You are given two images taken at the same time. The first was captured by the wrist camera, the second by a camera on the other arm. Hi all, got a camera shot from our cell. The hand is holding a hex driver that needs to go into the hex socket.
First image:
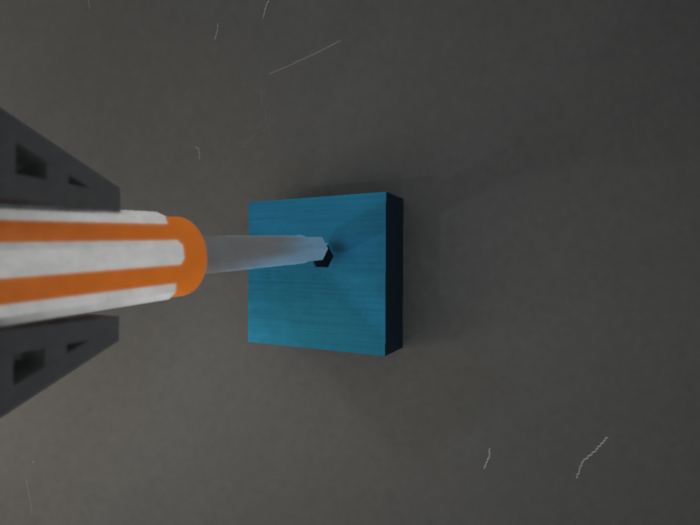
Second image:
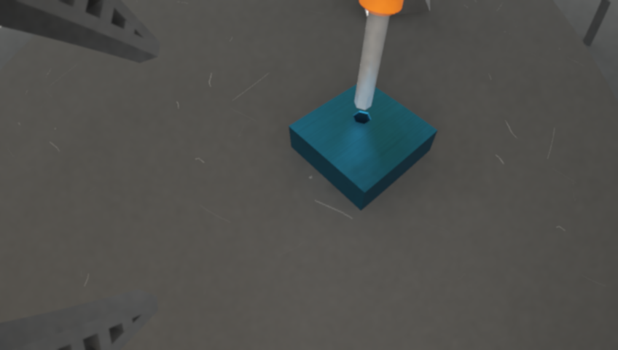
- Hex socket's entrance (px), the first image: [321, 255]
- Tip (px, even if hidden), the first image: [317, 248]
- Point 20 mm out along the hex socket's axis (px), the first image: [289, 254]
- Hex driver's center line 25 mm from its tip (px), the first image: [273, 250]
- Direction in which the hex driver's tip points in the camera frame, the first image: [0.45, -0.06, 0.89]
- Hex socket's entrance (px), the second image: [361, 117]
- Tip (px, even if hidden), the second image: [362, 104]
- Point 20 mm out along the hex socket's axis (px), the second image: [365, 88]
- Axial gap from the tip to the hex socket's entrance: 6 mm
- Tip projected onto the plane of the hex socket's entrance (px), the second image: [361, 113]
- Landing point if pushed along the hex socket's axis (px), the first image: [326, 249]
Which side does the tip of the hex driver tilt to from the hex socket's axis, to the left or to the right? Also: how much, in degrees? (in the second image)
3° left
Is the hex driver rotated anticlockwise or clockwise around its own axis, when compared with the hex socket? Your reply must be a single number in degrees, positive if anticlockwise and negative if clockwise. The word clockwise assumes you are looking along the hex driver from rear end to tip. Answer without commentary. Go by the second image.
0
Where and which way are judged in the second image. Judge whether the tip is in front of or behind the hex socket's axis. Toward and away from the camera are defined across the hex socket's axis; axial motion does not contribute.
Behind
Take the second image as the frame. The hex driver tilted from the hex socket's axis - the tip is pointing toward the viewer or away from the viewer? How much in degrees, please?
2° away
